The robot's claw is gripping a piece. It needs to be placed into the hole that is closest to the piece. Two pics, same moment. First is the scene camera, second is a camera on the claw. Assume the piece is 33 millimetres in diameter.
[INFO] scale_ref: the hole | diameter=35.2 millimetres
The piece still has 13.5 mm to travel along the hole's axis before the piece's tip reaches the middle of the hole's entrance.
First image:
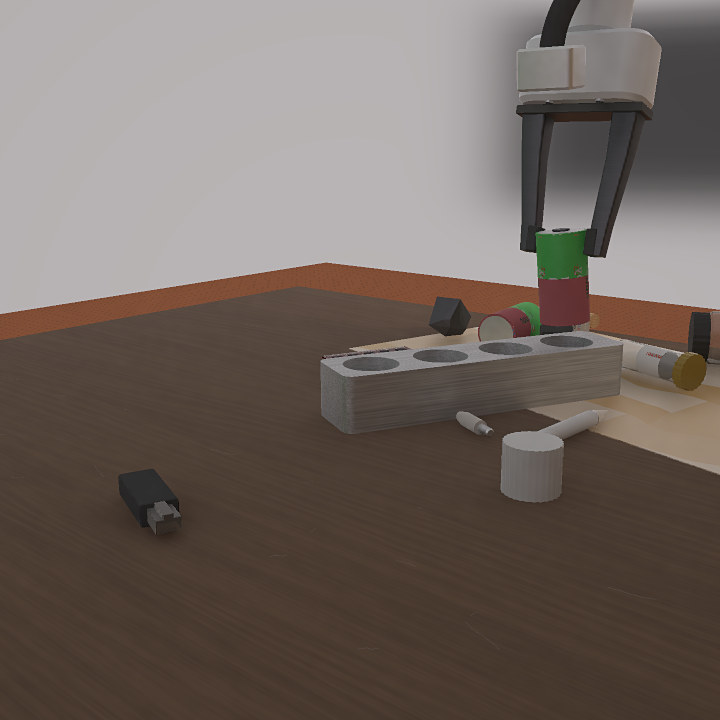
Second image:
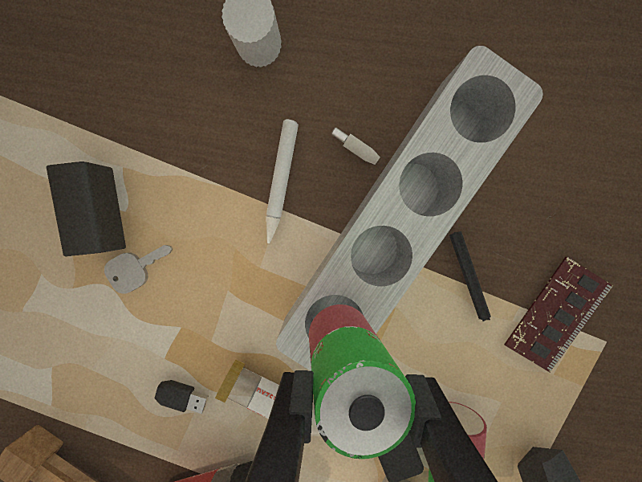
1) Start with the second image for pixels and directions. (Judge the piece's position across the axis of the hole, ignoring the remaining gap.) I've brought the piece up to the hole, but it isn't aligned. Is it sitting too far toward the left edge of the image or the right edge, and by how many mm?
The right edge, 1.8 mm
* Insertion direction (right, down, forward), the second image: [0.01, -0.10, 1.00]
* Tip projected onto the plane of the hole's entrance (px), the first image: [563, 341]

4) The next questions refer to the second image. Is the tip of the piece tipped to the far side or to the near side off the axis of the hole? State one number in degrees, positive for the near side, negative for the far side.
-1
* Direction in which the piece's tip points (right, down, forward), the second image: [-0.08, -0.07, 0.99]
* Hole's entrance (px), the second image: [334, 324]

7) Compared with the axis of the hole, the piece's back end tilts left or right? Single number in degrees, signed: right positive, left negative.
5
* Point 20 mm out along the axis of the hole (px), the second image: [336, 339]
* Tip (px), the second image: [339, 334]
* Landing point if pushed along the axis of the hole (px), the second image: [338, 324]
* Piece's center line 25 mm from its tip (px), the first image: [563, 284]
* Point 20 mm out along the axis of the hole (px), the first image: [568, 312]
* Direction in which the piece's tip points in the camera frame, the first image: [0.09, 0.97, 0.22]
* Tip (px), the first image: [564, 321]
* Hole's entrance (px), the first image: [566, 341]
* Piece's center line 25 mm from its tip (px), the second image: [347, 356]

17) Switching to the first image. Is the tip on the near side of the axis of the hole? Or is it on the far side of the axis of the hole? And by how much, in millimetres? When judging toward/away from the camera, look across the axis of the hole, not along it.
Far side, 0.8 mm
